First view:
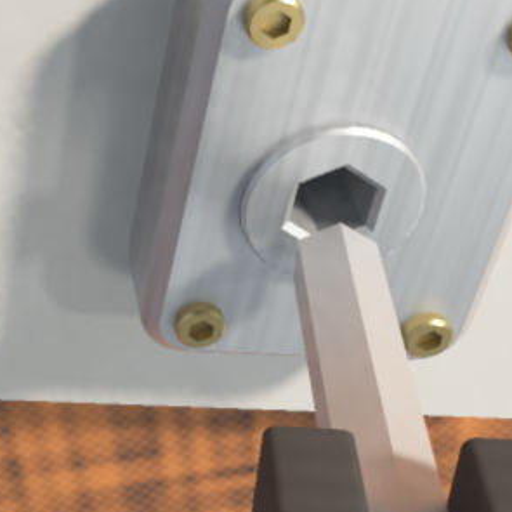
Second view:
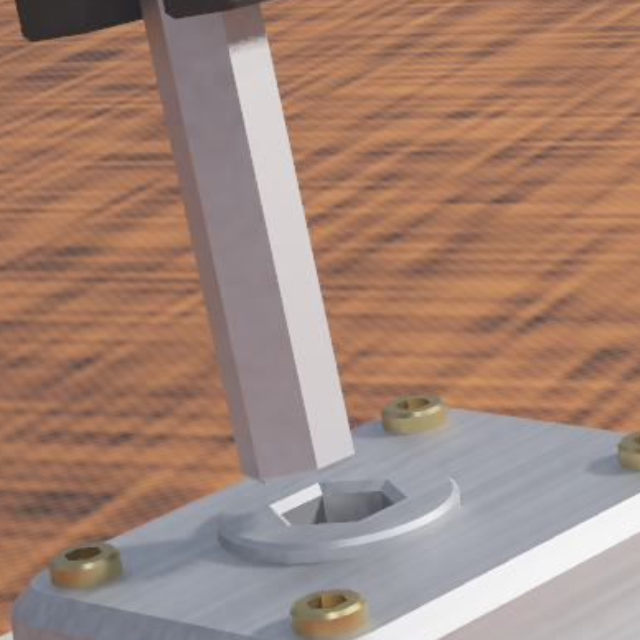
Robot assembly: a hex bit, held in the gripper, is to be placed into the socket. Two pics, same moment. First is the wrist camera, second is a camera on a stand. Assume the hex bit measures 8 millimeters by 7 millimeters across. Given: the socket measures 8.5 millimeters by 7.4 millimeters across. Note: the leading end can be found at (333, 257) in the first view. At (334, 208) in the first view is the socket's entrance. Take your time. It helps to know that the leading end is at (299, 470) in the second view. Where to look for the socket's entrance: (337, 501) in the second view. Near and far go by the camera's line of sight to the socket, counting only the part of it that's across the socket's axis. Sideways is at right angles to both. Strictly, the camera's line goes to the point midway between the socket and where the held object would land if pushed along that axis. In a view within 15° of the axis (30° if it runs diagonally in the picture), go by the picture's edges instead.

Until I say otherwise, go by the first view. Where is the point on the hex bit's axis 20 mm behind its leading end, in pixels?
(364, 401)
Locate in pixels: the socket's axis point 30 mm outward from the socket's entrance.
(437, 449)
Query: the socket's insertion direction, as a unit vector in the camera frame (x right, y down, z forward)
[-0.06, -0.59, 0.81]
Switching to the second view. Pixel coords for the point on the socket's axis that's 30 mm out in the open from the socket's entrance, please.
(277, 83)
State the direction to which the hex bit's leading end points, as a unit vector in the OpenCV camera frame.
[0.19, 0.97, 0.14]
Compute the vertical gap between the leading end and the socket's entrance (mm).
3
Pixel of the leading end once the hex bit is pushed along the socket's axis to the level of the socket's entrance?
(306, 515)
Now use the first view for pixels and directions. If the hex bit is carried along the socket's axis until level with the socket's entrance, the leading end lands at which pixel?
(324, 235)
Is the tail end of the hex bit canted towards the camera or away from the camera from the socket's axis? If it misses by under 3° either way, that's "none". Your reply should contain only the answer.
towards
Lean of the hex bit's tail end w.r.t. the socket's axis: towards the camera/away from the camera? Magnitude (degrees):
7° towards
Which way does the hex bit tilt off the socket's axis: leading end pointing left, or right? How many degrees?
6° right
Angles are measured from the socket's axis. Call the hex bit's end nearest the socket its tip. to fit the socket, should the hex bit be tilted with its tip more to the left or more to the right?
left
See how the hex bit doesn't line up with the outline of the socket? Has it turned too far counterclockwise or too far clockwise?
counterclockwise
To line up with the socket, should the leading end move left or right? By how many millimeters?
2 mm right
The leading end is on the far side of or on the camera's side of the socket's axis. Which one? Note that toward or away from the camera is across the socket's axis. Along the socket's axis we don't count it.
far side
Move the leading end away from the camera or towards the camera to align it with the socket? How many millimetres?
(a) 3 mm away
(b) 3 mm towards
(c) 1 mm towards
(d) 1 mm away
b
